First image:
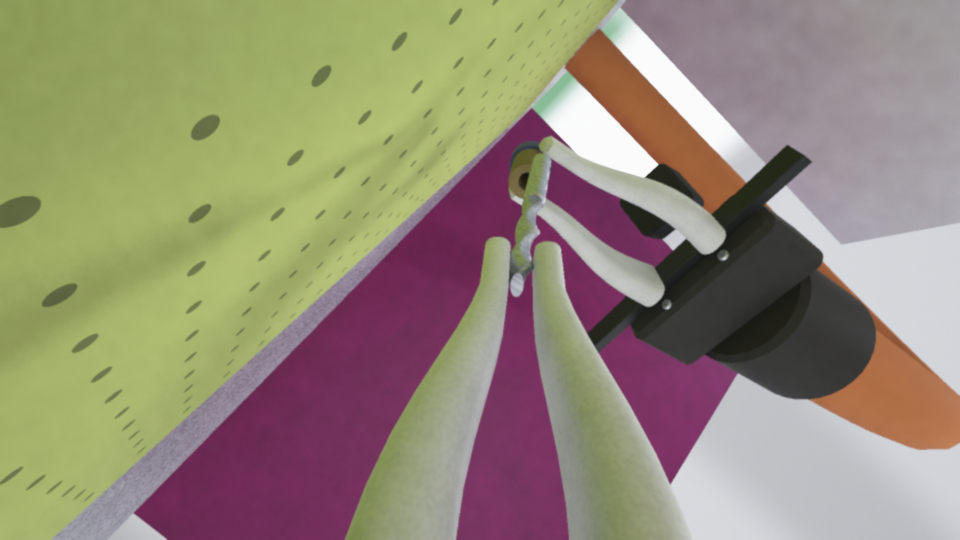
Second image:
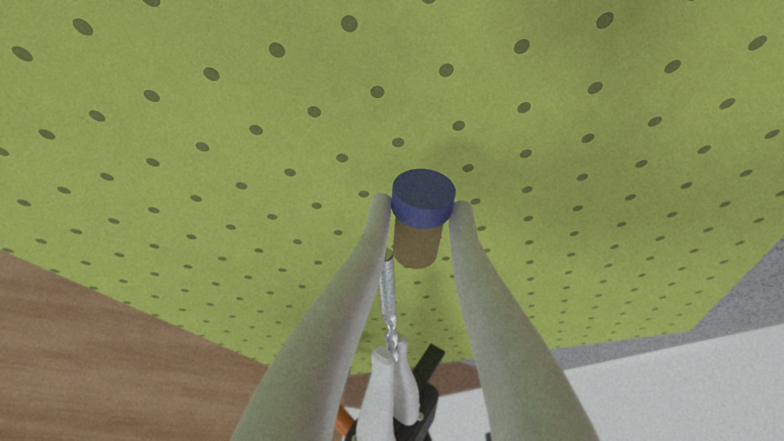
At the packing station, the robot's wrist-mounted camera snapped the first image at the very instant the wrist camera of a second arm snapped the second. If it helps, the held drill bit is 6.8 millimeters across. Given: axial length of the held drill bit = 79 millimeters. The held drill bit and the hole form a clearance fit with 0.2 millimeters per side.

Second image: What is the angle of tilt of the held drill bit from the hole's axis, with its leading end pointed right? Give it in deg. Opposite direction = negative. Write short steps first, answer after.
Leading end at (383, 253)
50 mm back along its center line: (389, 327)
If it were straight, that would be at (380, 325)
The difference has a component of 9.7 px right
At about 2.25 px/mm, that's 9.7 / 2.25 = 4.3 mm
Its tail end leans asin(4.3 / 50) = 5° that way, so its leading end points left
Answer: -5
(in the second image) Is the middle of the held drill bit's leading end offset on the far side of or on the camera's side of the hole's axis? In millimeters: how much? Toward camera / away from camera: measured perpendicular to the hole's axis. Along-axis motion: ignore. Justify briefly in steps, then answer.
The second image: leading end at (383, 253), hole at (414, 251)
The first image: leading end at (541, 161), hole at (527, 181)
Let g be the gap along the axis, d the offset away from the second image's camera, and s the offset to the right in the second image
s ≈ -10.5 mm
In the second image it looks 2.1 mm out along the axis: 0.65 g - 0.76 d - 0.05 s = 2.1
In the first image it looks 3.9 mm across the axis (right is positive): -0.9 d - 0.43 s = 3.9
Solving: g = 3.2 mm, d = 0.7 mm
Answer: far side, 0.7 mm
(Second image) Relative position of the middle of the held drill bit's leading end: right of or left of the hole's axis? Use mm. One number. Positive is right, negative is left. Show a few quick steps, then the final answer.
Leading end at (383, 253), hole at (414, 251)
Gap along the axis ≈ 3.3 mm
Pushed straight in, it lands at (384, 247)
Its miss has a component of 30.8 px left
Scale that way ≈ 2.94 px/mm
Offset = 30.8 / 2.94 = 10.5 mm
Answer: -10.5
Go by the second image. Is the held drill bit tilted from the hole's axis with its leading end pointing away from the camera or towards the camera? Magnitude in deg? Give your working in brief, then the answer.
Leading end at (383, 253)
50 mm back along its center line: (389, 327)
If it were straight, that would be at (380, 325)
The difference has a component of 1.3 px towards the camera
At about 2.06 px/mm, that's 1.3 / 2.06 = 0.6 mm
Its tail end leans asin(0.6 / 50) = 1° that way, so its leading end points away from the camera
Answer: away, 1 degree
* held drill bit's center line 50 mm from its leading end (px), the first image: (529, 225)
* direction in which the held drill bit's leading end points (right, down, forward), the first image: [0.18, -0.56, 0.81]
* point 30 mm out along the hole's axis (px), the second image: (407, 300)
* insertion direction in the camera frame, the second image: [0.05, -0.70, -0.71]
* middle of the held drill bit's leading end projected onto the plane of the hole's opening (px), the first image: (542, 159)
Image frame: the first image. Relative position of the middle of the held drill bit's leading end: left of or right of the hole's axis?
right
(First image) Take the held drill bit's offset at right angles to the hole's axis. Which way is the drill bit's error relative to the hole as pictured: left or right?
Right
